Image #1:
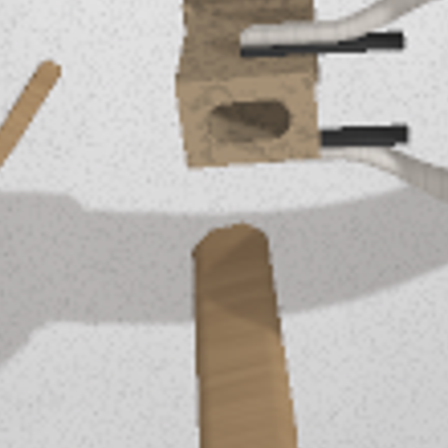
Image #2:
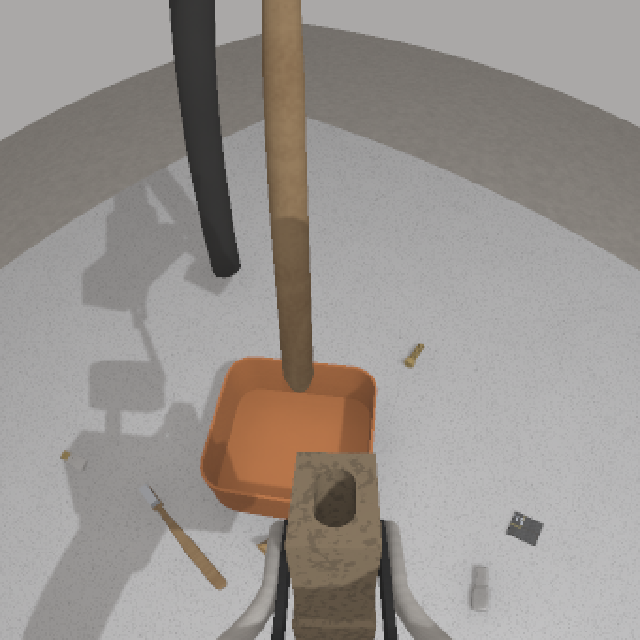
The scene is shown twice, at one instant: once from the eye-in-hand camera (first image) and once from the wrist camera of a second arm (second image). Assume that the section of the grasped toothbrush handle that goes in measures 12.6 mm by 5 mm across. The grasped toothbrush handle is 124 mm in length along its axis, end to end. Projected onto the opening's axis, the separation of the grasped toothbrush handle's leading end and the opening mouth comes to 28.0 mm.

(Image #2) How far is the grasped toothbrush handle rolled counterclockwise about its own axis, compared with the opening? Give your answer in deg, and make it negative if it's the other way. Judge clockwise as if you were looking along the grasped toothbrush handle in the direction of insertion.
8
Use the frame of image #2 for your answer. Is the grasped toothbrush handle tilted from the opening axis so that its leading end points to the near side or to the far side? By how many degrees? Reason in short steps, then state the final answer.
If it were straight, the grasped toothbrush handle would be seen about 54° from end-on
It's seen about 49° from end-on
Its tail end leans 54 - 49 = 5° to the near side, so its leading end points to the far side
Answer: Far side, 5°
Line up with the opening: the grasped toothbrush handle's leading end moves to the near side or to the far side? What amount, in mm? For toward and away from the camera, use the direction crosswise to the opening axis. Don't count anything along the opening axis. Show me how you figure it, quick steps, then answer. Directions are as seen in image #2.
Image #2: leading end at (298, 377), opening at (335, 496)
Image #1: leading end at (228, 233), opening at (248, 121)
Let g be the gap along the axis, d the offset away from image #2's camera, and s the offset to the right in image #2
s ≈ -6.0 mm
In image #2 it looks 20.3 mm out along the axis: 0.63 g + 0.78 d + 0.04 s = 20.3
In image #1 it looks -2.6 mm across the axis (right is positive): -0.98 d - 0.21 s = -2.6
Solving: g = 27.7 mm, d = 3.9 mm
Answer: Near side, 3.9 mm
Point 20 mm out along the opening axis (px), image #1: (246, 175)
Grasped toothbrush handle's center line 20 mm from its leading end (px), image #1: (235, 306)
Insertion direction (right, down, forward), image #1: [-0.01, -0.54, 0.84]
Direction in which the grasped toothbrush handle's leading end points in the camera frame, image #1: [-0.09, -0.54, 0.84]
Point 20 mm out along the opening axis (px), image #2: (334, 425)
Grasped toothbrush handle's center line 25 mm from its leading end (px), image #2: (290, 244)
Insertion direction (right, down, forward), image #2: [0.00, 0.87, 0.50]
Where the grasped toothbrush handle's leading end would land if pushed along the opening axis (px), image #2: (305, 483)
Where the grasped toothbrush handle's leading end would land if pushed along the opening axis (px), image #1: (234, 152)
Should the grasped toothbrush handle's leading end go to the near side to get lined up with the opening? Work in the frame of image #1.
Yes
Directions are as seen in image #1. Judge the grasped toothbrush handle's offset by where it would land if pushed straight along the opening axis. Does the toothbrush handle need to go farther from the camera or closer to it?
Closer to the camera, by 6.7 mm.
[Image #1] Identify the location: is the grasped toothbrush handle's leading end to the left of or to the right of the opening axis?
Left
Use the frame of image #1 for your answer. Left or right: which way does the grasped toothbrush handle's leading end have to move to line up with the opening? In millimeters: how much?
Right, 2.5 mm
